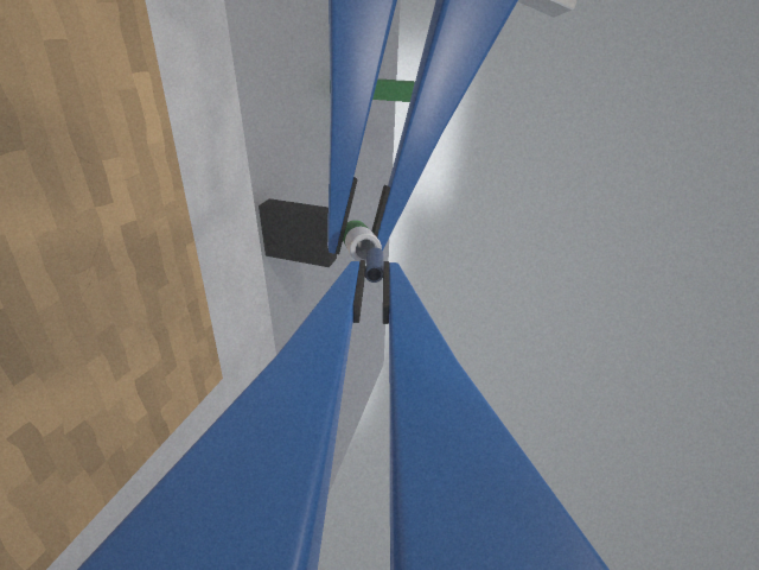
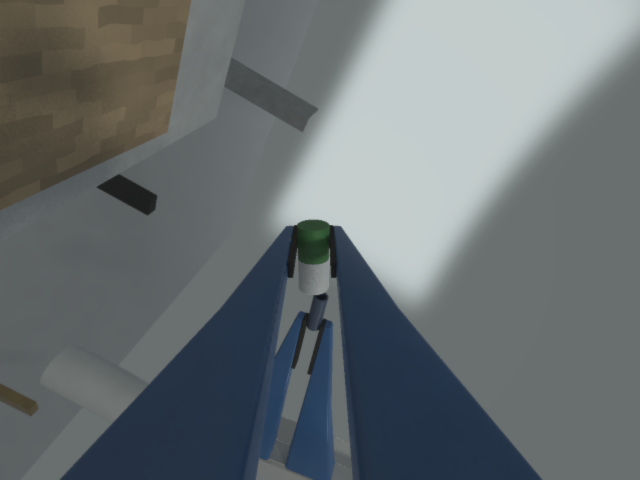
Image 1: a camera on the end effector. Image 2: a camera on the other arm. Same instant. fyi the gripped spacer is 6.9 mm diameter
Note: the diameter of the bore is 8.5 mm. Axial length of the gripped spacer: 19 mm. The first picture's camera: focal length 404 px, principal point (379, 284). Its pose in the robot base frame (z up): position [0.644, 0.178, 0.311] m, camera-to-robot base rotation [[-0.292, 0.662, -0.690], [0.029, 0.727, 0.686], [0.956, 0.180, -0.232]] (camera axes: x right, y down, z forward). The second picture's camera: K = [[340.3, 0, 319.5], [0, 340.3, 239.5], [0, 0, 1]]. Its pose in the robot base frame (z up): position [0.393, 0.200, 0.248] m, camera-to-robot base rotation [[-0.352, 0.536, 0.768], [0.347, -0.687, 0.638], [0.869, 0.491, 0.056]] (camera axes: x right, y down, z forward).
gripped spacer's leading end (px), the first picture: (375, 255)
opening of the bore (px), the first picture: (365, 249)
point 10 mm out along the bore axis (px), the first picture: (370, 256)
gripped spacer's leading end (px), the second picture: (321, 296)
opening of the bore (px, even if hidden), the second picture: (313, 287)
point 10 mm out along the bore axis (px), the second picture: (313, 306)
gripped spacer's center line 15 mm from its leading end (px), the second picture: (314, 319)
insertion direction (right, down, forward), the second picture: [0.00, -0.92, -0.40]
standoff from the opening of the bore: 0.48 cm
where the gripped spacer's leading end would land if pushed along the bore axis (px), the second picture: (321, 287)
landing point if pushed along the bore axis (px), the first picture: (373, 252)
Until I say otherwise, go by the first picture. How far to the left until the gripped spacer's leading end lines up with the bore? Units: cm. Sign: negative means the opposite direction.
0.31
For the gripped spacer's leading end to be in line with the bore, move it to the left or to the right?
left
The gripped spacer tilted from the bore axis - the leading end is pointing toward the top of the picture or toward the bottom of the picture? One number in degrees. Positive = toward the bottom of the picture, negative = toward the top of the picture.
-5.3
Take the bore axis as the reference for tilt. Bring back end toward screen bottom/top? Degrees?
Toward screen top, 5.3°
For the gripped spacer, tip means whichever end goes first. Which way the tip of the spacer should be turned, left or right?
It should be turned to the left.
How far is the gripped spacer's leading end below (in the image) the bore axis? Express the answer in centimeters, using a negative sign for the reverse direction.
0.12
